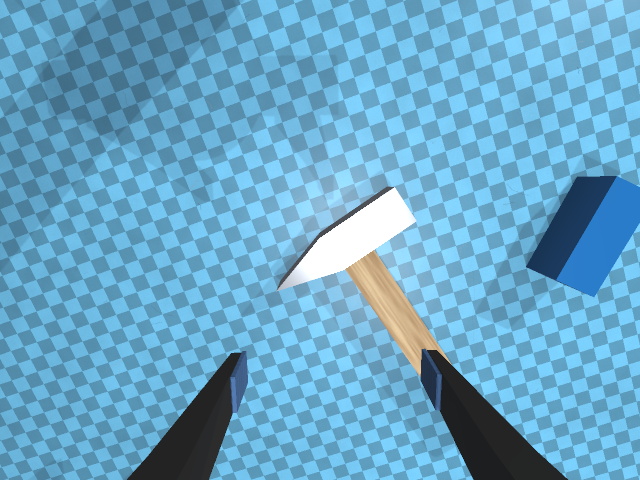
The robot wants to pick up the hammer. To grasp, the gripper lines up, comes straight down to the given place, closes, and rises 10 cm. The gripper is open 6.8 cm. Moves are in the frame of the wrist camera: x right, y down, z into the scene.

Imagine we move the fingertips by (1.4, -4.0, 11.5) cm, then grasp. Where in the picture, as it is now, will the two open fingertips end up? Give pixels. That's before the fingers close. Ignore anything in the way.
(299, 252) and (393, 251)

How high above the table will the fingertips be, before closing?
3.3 cm

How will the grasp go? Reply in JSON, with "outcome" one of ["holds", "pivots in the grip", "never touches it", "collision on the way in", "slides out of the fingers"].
{"outcome": "never touches it"}

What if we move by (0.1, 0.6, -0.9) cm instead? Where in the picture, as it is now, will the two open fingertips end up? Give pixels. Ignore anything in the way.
(244, 391) and (430, 389)

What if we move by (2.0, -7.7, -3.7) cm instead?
(288, 145) and (527, 141)

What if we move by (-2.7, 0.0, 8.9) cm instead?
(234, 316) and (339, 315)

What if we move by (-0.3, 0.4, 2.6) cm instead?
(251, 355) and (397, 353)
